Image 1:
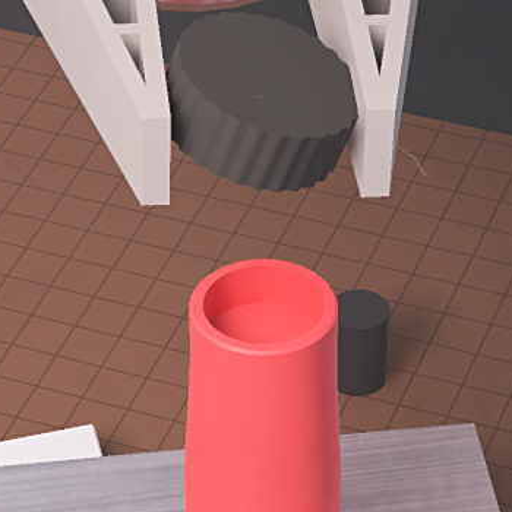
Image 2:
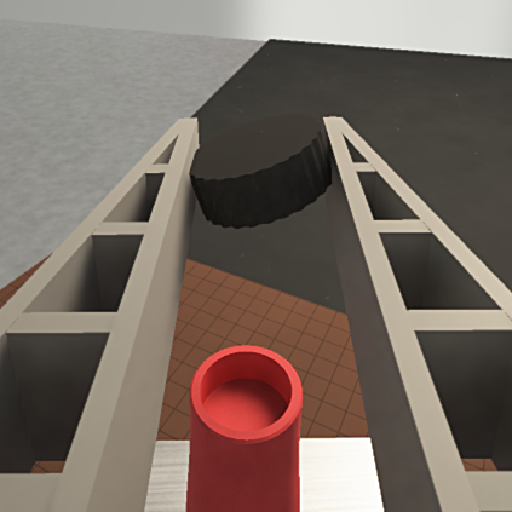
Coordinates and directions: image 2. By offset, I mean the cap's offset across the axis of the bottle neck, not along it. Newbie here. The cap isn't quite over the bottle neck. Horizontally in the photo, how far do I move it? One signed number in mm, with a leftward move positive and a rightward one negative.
+3.8 mm
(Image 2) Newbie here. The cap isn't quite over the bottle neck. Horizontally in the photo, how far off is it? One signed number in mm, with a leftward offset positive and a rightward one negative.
-3.8 mm
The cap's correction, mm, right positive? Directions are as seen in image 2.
-3.8 mm
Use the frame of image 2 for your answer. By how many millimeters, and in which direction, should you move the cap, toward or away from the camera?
10.9 mm toward the camera
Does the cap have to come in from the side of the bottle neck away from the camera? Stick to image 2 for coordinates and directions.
Yes
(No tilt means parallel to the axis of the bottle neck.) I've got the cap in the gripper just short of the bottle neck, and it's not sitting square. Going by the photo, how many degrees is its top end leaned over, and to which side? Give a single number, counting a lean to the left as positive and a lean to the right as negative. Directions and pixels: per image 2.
19°
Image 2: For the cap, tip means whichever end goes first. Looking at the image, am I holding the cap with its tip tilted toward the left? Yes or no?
No
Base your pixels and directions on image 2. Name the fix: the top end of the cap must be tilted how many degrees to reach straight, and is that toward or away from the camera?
3 degrees toward the camera
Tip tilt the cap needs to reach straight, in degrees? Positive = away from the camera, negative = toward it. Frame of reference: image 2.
+3°
